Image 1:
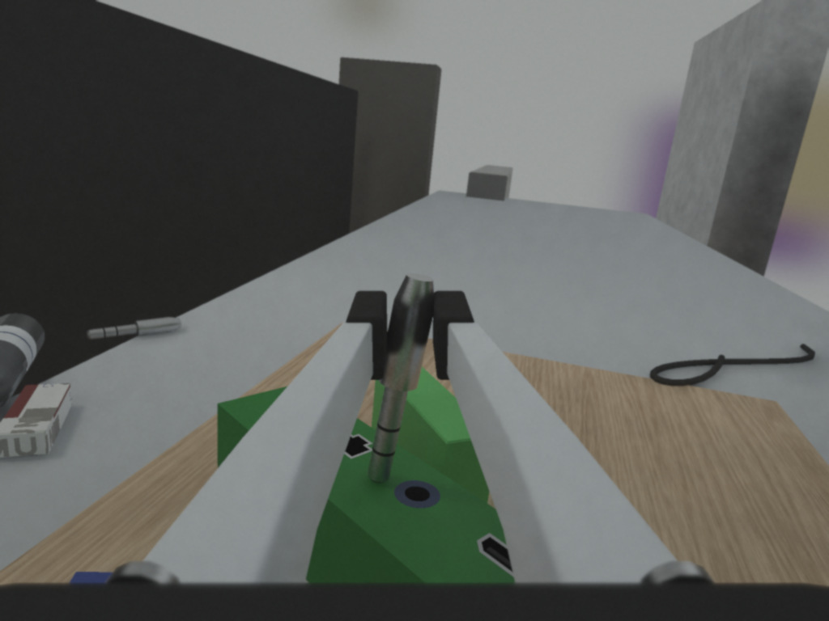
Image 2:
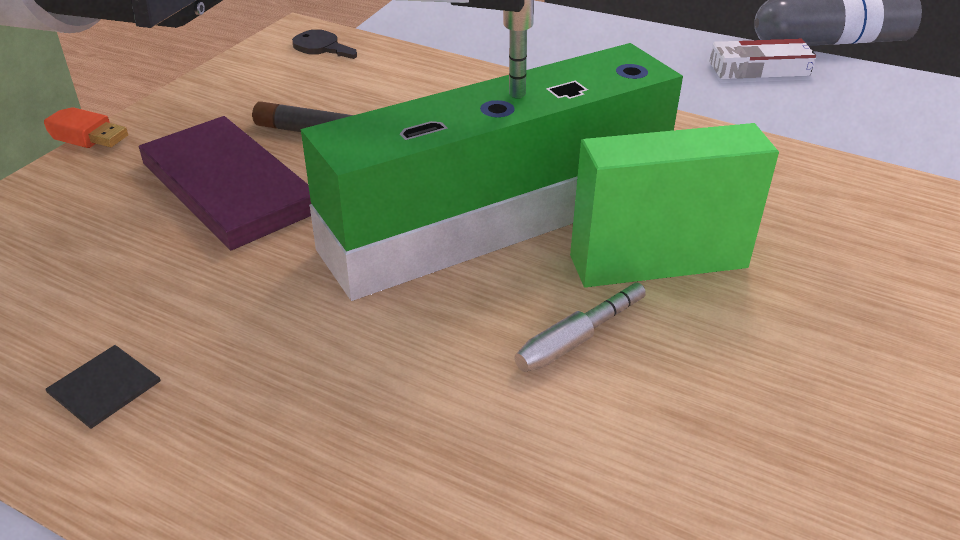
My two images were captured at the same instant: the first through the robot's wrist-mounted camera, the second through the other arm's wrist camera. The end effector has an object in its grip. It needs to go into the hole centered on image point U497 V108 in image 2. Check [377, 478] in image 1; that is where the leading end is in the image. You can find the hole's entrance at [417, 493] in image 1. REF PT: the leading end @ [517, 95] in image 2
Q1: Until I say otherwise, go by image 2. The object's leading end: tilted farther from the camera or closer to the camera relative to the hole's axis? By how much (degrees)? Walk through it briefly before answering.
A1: Leading end at [517, 95]
30 mm back along its center line: [518, 23]
If it were straight, that would be at [520, 19]
The difference has a component of 3.5 px closer to the camera
At about 1.18 px/mm, that's 3.5 / 1.18 = 3.0 mm
Its top leans asin(3.0 / 30) = 6° that way, so its leading end points farther from the camera
=> 6 degrees farther
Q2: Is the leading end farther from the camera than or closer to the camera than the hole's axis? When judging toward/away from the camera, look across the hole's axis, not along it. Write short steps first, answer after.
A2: Image 2: leading end at [517, 95], hole at [497, 108]
Image 1: leading end at [377, 478], hole at [417, 493]
Let g be the gap along the axis, d the offset away from image 2's camera, and s the offset to the right in image 2
s ≈ 7.3 mm
In image 2 it looks 5.1 mm out along the axis: 0.87 g + 0.49 d - 0.01 s = 5.1
In image 1 it looks -11.5 mm across the axis (right is positive): -0.97 d - 0.26 s = -11.5
Solving: g = 0.4 mm, d = 9.9 mm
=> Farther
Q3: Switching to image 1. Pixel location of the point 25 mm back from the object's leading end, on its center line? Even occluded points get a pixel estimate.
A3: [394, 398]
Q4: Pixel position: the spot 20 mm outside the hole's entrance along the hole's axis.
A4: [424, 428]
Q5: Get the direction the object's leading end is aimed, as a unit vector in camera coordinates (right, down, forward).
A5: [-0.20, 0.94, 0.29]
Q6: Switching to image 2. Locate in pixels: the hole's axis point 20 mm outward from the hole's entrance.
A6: [498, 58]
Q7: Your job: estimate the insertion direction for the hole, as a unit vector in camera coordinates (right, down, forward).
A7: [-0.01, 0.77, 0.64]
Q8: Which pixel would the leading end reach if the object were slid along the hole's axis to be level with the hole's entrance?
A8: [517, 96]
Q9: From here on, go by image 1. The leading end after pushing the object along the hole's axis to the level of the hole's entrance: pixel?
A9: [377, 479]
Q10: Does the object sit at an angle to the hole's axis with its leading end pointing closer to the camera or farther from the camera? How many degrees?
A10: 0 degrees
